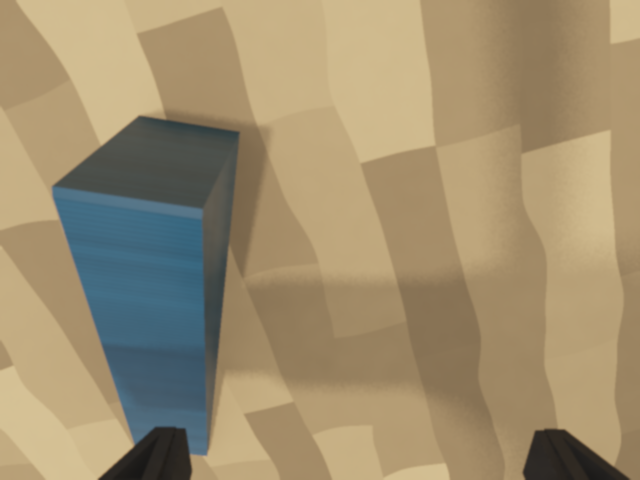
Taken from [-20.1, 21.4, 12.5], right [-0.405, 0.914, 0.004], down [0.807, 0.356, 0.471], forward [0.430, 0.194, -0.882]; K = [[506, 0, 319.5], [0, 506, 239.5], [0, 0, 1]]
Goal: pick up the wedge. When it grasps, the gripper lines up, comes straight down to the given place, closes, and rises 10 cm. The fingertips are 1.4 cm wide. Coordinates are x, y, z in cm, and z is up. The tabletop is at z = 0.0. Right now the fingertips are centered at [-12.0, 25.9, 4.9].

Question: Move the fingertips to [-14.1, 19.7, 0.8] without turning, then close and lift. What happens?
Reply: It's held firmly, and lifts cleanly.
